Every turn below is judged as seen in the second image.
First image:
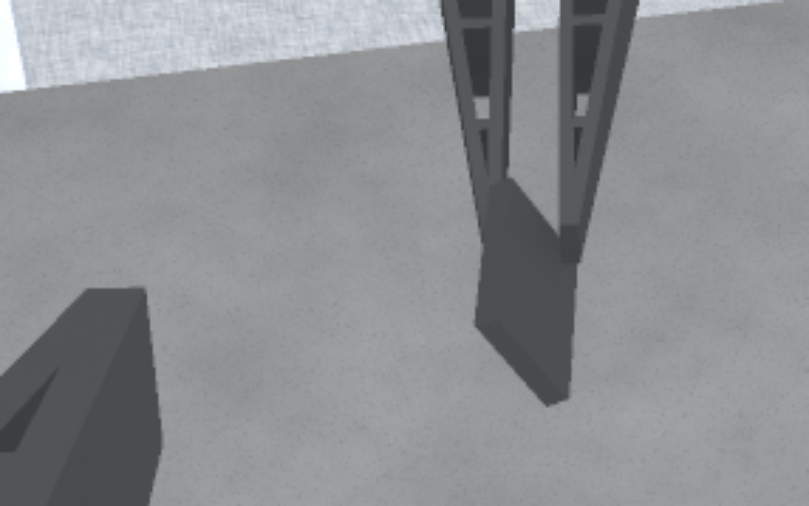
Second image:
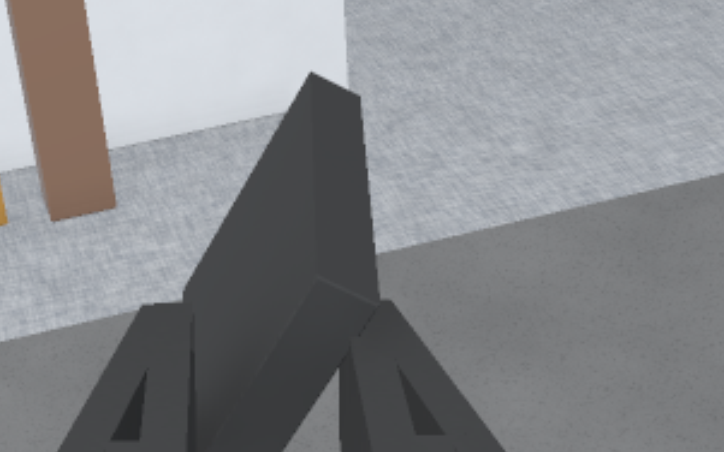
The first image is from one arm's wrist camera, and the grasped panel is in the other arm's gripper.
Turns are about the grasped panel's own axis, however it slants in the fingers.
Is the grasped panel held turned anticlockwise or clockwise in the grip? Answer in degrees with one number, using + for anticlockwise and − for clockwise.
-28.2
